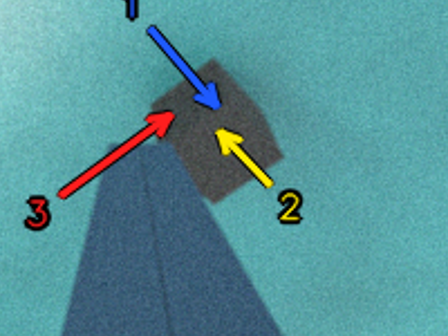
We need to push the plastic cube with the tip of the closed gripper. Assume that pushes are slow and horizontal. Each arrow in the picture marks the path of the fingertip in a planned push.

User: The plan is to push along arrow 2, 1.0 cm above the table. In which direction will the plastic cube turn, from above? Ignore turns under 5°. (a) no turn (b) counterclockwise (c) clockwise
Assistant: a
